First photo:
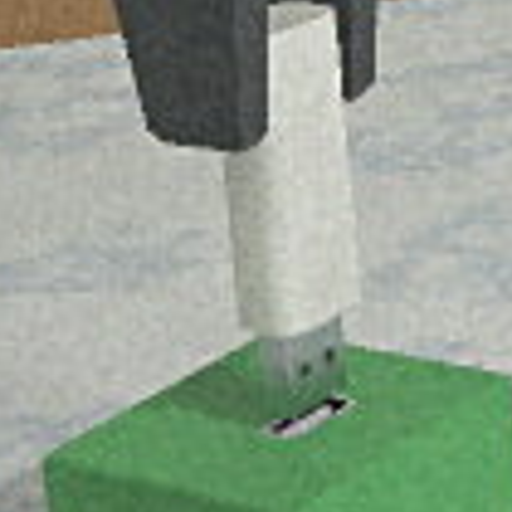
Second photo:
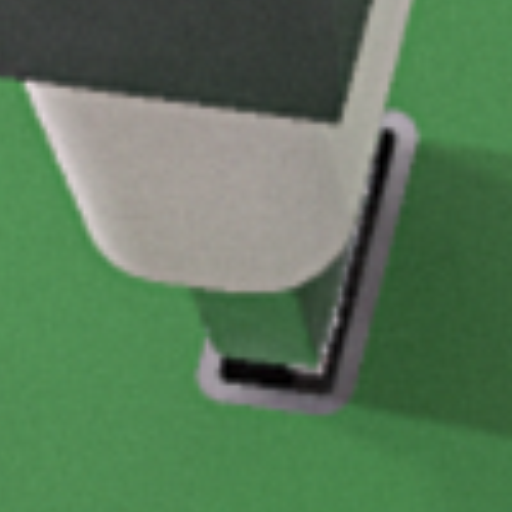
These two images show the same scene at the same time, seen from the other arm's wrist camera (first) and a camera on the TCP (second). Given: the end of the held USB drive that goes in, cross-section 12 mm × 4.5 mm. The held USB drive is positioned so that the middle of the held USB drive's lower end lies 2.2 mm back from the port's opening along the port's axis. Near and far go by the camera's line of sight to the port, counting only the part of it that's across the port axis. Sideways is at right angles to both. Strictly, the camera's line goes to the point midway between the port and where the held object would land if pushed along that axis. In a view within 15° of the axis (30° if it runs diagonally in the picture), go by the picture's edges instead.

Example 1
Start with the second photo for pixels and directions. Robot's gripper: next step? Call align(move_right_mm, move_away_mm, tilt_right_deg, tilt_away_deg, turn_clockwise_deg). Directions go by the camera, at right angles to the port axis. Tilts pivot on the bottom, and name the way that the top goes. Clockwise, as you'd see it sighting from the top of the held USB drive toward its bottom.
align(0.0, 0.0, 1, 0, 0)
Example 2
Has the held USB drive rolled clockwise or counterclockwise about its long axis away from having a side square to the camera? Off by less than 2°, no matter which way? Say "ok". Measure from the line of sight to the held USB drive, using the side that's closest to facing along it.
Clockwise
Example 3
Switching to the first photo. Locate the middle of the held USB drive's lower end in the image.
(307, 400)
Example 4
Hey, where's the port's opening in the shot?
(309, 416)
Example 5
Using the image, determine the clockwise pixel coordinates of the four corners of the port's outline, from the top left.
(265, 431), (323, 396), (352, 402), (294, 437)
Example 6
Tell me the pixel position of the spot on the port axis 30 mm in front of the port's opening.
(284, 198)
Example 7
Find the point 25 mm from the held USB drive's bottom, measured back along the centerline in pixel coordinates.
(291, 218)
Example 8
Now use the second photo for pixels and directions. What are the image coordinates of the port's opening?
(309, 254)
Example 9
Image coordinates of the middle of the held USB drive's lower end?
(302, 230)
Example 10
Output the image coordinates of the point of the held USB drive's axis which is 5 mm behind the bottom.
(283, 177)
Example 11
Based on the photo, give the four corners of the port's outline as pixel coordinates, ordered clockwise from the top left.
(287, 114), (399, 130), (331, 398), (215, 382)
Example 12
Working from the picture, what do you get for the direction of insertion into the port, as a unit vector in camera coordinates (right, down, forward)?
[-0.03, 0.54, 0.84]
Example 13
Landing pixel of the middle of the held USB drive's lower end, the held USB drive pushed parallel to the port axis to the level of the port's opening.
(309, 254)
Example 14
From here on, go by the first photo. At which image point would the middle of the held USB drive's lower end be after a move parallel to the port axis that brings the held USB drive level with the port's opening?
(309, 416)
